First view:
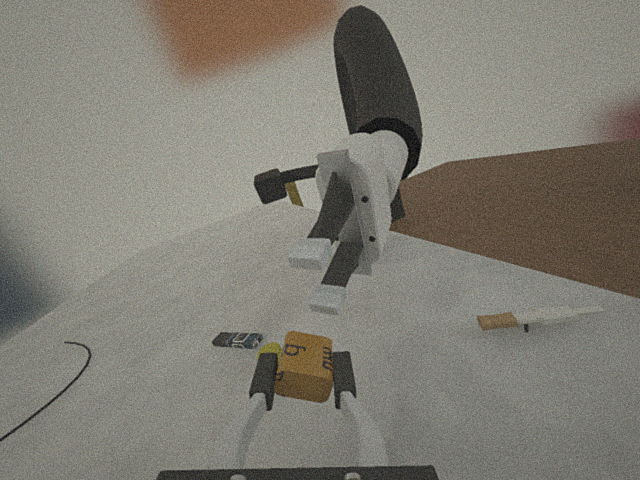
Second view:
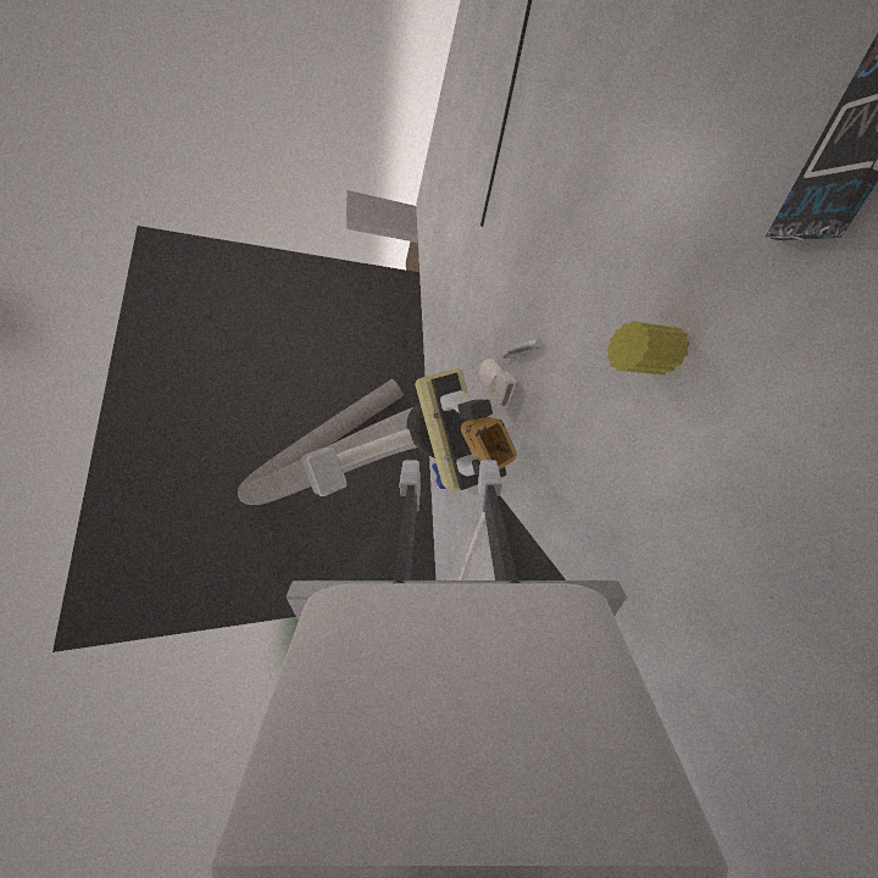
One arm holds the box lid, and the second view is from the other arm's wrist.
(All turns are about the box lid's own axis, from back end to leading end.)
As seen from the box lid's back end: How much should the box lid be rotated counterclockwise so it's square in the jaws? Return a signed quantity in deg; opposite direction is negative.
13
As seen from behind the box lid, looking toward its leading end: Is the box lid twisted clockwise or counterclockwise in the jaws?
clockwise
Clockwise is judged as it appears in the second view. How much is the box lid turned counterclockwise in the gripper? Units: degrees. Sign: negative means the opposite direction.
13
